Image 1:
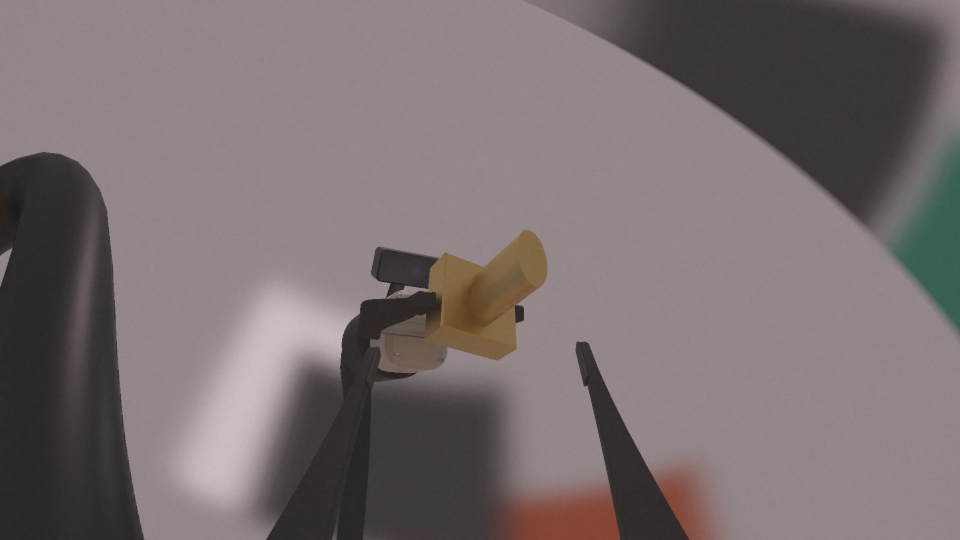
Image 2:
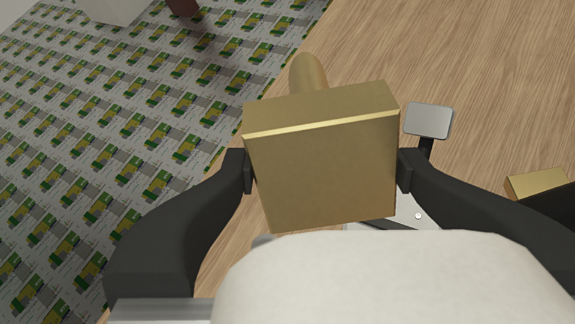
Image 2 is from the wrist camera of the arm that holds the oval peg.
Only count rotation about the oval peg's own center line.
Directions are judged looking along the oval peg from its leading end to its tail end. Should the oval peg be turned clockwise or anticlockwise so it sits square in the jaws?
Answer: anticlockwise
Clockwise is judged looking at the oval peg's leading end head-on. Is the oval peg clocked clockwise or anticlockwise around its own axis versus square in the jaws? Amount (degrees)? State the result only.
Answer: clockwise, 9.4°
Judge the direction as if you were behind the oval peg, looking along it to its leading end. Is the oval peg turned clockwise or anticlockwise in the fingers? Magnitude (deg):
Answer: anticlockwise, 9.4°
